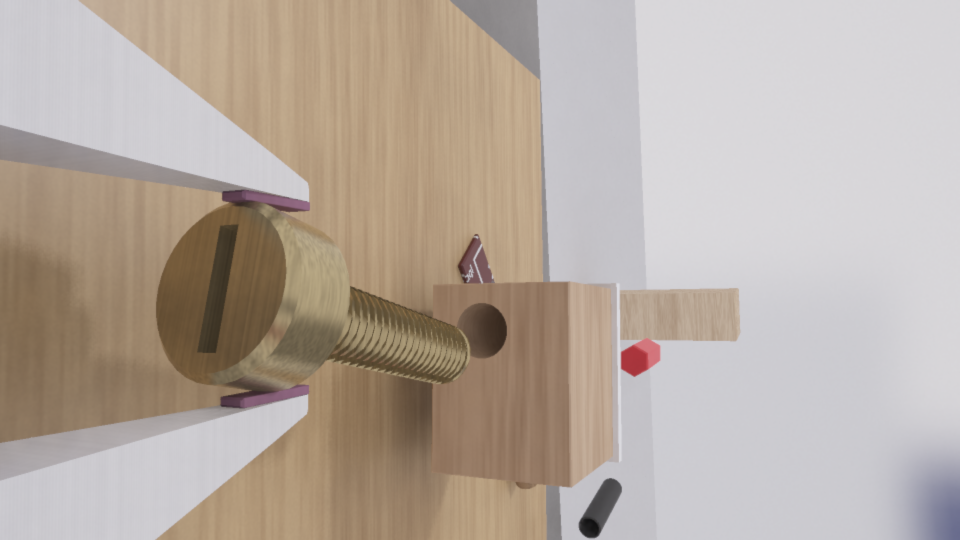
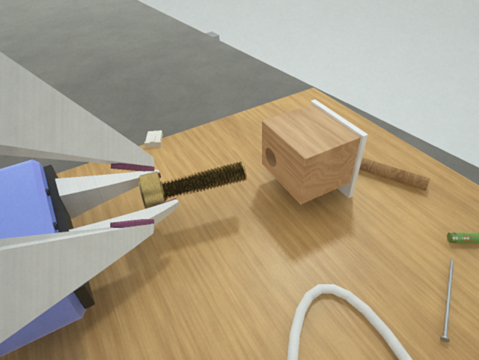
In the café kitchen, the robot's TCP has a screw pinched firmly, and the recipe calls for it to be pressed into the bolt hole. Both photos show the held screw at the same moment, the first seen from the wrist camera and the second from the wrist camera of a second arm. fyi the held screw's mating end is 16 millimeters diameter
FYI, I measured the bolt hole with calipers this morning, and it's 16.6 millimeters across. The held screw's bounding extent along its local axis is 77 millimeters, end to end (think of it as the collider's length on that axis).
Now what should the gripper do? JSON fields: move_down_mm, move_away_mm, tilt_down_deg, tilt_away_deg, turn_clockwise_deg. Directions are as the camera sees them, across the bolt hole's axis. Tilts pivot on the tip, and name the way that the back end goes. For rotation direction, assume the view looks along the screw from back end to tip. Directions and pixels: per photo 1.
{"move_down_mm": -5.9, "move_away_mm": 1.9, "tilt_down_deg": 10, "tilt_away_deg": 0, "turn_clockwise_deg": 0}
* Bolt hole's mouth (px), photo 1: (481, 330)
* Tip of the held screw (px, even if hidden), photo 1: (444, 354)
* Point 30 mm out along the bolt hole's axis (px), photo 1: (433, 332)
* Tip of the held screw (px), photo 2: (243, 170)
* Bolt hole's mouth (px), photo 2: (270, 157)
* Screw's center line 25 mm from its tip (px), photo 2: (212, 178)
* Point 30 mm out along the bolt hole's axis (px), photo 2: (238, 169)
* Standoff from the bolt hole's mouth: 28.2 mm
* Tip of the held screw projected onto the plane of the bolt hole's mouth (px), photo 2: (274, 159)
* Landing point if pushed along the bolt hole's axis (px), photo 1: (488, 350)
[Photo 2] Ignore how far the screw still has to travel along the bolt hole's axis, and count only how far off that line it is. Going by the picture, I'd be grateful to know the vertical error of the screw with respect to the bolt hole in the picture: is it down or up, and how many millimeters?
Down, 2.3 mm
